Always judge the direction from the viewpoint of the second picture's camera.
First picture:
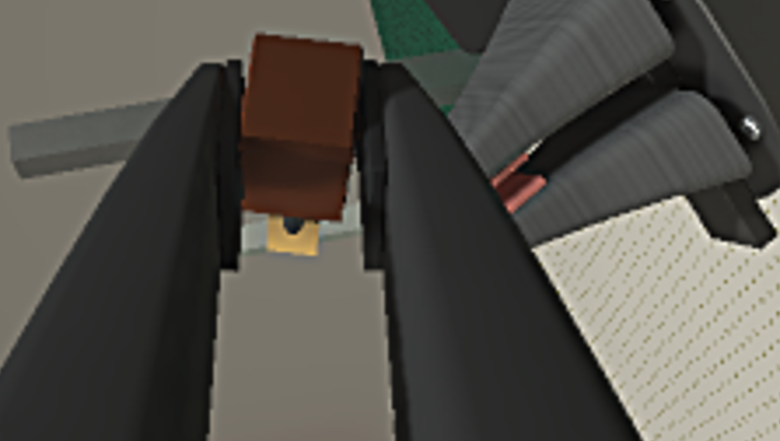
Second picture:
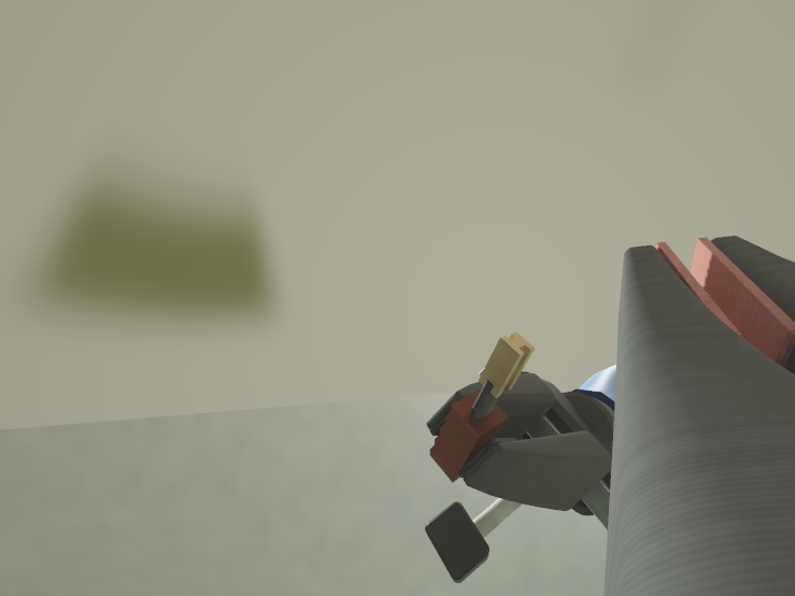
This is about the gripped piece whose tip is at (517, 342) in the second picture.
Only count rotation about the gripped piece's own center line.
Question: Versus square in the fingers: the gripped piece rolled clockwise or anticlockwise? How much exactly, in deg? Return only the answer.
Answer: anticlockwise, 6 degrees
